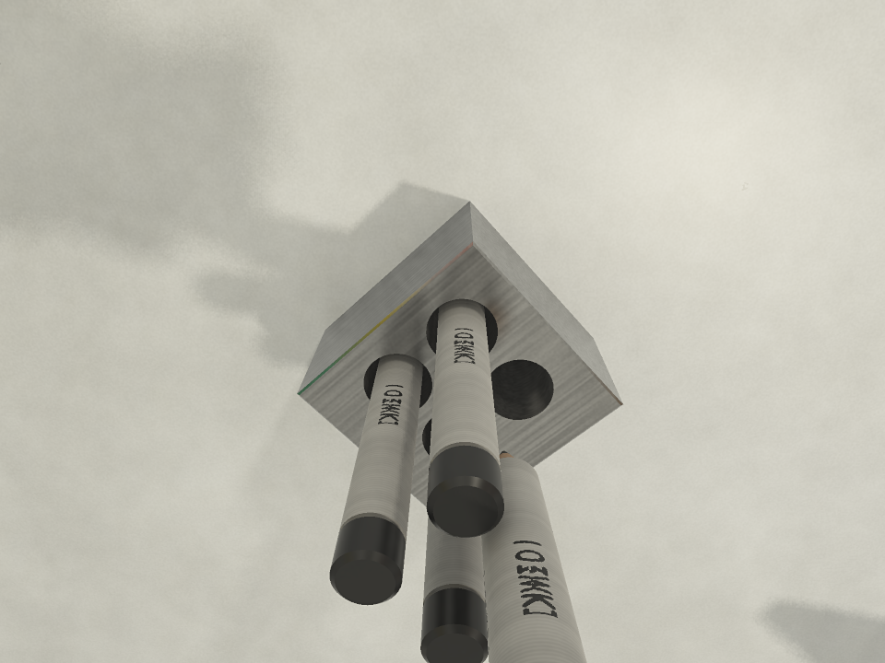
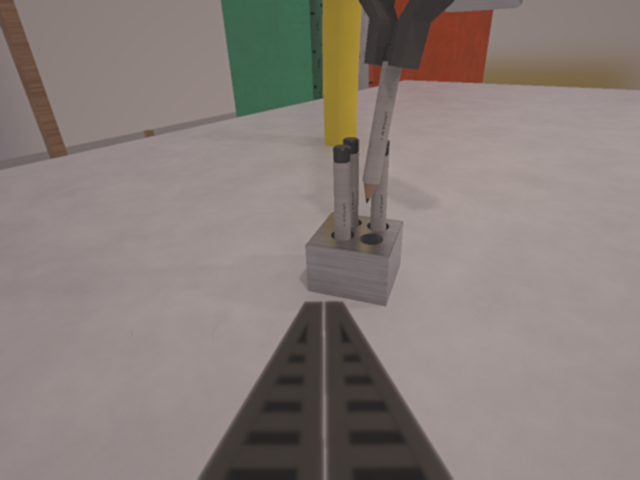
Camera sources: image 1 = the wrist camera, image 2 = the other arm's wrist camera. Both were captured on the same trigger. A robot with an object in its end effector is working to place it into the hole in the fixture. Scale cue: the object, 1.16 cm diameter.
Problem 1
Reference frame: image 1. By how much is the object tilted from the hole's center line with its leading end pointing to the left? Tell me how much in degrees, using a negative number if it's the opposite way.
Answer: 1

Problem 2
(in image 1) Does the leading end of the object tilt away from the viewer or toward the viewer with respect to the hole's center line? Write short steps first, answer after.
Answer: If it were straight, the object would be seen about 35° from end-on
It's seen about 24° from end-on
Its rear end leans 35 - 24 = 11° toward the viewer, so its leading end points away from the viewer
So: Away
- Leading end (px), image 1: (503, 453)
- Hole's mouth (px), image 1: (519, 390)
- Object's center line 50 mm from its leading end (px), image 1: (527, 602)
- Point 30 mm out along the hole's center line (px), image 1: (531, 462)
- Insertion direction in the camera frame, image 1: [0.02, -0.42, 0.91]
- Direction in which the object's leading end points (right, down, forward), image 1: [0.03, -0.24, 0.97]
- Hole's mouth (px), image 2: (371, 239)
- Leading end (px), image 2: (366, 203)
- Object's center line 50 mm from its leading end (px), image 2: (380, 127)
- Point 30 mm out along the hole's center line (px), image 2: (372, 199)
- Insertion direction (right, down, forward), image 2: [0.03, 0.89, 0.46]
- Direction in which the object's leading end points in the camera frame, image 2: [-0.13, 0.92, 0.37]
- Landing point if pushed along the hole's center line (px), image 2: (366, 236)
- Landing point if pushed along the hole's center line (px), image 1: (497, 393)

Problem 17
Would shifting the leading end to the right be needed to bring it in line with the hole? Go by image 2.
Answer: Yes
